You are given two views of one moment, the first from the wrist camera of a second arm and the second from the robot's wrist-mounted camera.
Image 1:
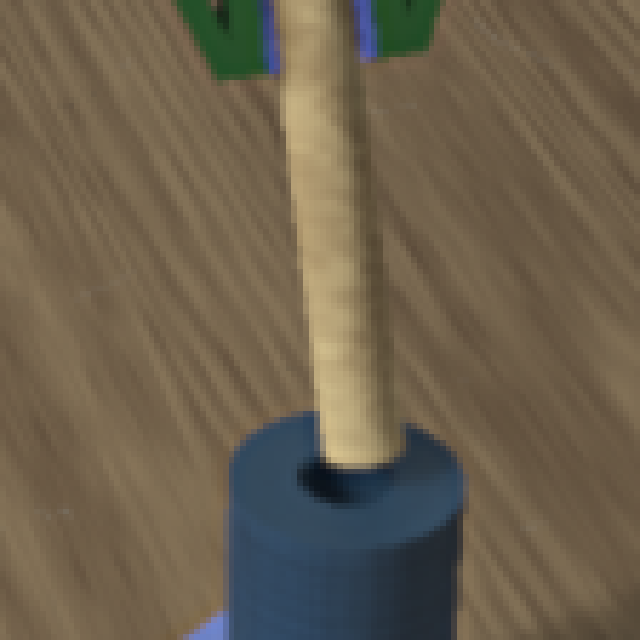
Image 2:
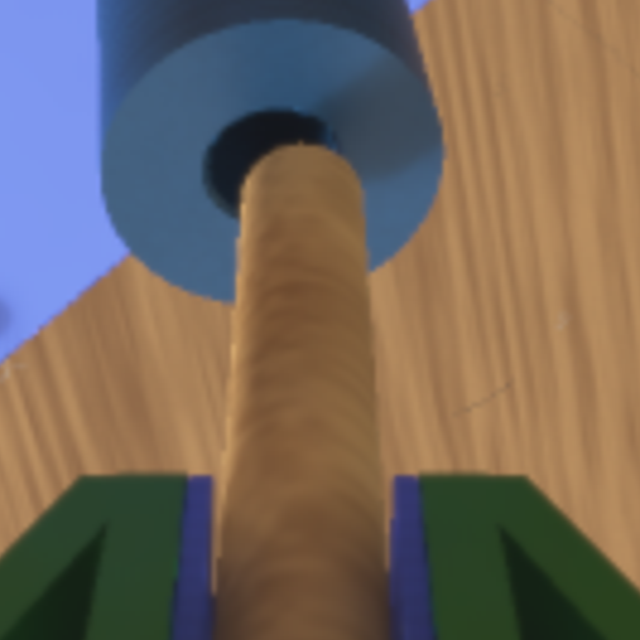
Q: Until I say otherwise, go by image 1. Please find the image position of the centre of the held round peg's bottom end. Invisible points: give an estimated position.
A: [364, 449]
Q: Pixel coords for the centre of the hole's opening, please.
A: [346, 477]
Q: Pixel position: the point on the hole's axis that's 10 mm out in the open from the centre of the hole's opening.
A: [350, 384]
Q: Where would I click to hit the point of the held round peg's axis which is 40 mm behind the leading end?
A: [314, 21]
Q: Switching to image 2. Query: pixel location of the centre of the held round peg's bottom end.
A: [302, 201]
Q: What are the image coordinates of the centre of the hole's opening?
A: [273, 167]
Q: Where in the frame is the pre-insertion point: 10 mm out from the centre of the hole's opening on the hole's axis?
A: [289, 280]
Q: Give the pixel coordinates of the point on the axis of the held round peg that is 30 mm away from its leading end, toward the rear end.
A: [302, 501]
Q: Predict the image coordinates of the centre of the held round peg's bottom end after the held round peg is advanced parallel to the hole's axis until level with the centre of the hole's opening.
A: [297, 168]
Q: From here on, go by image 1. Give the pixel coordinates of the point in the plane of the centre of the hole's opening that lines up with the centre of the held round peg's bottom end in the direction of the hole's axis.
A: [363, 477]
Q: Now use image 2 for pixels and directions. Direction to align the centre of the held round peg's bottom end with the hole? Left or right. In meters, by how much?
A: Left, 0.0014 m
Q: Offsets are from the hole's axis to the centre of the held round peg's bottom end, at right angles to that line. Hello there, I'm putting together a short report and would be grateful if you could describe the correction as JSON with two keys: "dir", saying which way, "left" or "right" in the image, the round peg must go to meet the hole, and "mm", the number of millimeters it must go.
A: {"dir": "left", "mm": 1.4}
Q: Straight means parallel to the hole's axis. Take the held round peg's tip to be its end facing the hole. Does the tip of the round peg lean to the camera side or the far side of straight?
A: It leans to the far side, by 14°.
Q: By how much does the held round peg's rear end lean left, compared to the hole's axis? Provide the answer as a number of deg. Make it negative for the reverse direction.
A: +4
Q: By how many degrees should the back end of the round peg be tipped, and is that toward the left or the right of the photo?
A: 4°, toward the right.
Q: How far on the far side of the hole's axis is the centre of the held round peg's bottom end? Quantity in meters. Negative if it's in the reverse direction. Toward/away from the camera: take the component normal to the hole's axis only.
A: +0.0004
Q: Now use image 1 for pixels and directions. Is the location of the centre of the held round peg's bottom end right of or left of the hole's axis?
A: Right
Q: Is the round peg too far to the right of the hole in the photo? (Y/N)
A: Y
